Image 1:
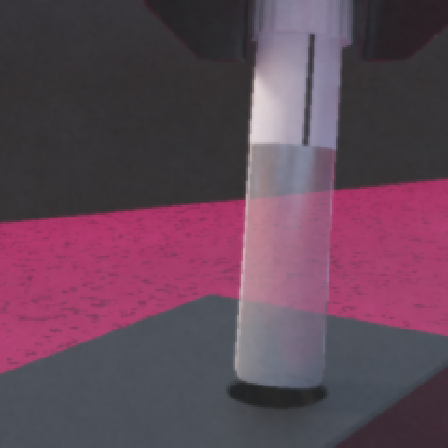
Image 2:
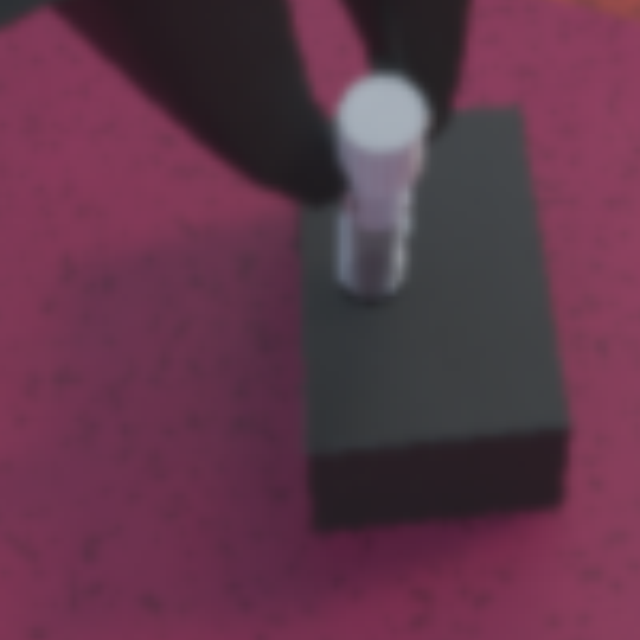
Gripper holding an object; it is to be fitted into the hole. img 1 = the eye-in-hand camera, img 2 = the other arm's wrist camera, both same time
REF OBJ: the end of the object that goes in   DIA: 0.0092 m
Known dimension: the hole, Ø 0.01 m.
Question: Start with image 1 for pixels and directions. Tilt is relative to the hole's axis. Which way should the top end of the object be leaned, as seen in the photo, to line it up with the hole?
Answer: Left
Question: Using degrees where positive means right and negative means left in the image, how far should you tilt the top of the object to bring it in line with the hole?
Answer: -3.8°
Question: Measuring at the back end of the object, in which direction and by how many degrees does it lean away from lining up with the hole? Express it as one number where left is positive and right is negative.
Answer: -3.8°
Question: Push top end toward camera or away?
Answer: toward
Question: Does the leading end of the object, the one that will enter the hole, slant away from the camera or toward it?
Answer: toward
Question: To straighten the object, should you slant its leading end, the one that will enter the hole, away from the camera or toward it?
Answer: away
